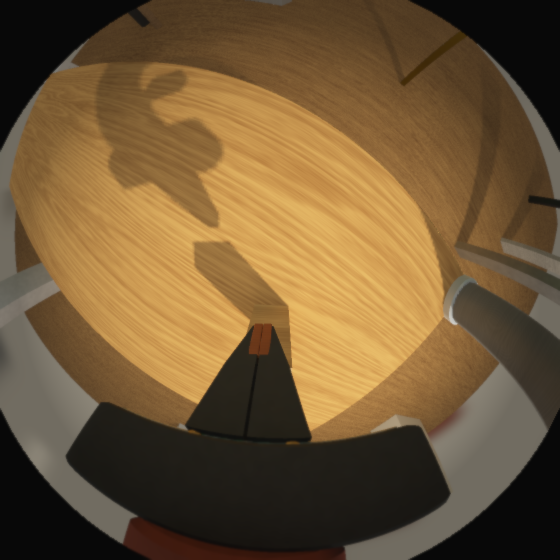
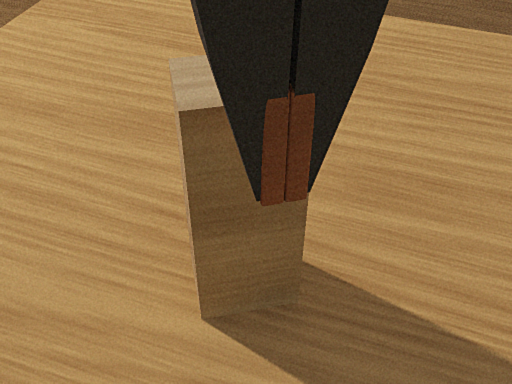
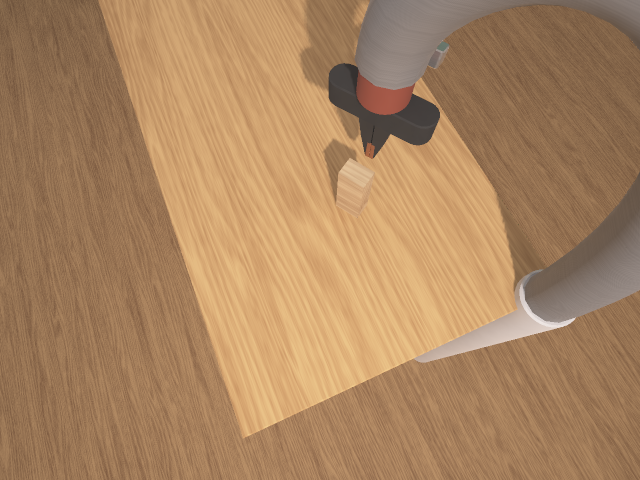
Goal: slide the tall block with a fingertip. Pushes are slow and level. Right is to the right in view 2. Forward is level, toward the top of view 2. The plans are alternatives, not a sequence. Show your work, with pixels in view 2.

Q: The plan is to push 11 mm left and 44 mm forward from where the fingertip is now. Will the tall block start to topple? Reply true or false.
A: Center of mass: (242, 197)
Path: (276, 184) to (239, 93)
The push is 101 mm up, and the edge of the base is 16 mm past the center of mass.
Tipping takes table friction over about 0.2, and most tables have more.
Answer: true

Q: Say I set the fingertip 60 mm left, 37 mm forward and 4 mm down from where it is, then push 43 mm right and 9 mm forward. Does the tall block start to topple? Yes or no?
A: Center of mass: (242, 197)
Path: (91, 115) to (223, 100)
The push is 98 mm up, and the edge of the base is 22 mm past the center of mass.
Tipping takes table friction over about 0.2, and most tables have more.
Answer: Yes

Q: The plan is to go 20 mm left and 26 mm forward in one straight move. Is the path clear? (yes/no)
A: Path of the gripper's tip: (276, 184) to (211, 127)
Height above the table: 101 mm to 101 mm
After 24 mm, a finger hits the tall block at (246, 102).
Answer: no
